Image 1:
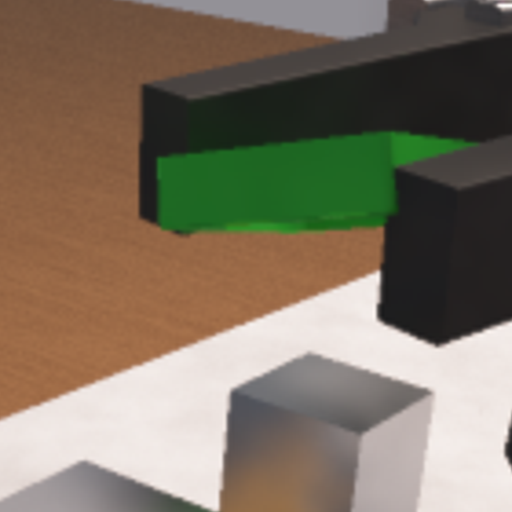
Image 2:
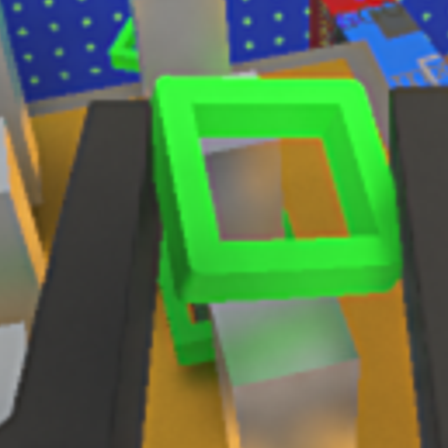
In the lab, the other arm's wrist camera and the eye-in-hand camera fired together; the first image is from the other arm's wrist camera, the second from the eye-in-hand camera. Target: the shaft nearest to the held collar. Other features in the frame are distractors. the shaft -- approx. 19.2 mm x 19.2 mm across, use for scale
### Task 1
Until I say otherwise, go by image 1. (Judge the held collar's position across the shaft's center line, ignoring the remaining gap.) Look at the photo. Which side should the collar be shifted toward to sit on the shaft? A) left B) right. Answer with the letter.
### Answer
B
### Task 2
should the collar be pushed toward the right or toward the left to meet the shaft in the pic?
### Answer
toward the right
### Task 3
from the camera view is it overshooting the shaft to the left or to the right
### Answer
to the left
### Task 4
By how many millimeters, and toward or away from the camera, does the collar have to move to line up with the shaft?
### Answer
4.1 mm away from the camera.
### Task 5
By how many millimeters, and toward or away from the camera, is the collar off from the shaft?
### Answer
4.1 mm toward the camera.
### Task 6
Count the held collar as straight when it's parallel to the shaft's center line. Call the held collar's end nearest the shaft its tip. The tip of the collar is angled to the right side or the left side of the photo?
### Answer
It is angled to the right side.
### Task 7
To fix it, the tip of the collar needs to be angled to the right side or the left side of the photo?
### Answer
It needs to be angled to the left side.
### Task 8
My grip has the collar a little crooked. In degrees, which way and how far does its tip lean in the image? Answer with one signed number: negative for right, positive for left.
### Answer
-9°
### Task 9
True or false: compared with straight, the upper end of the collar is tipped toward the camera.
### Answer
False
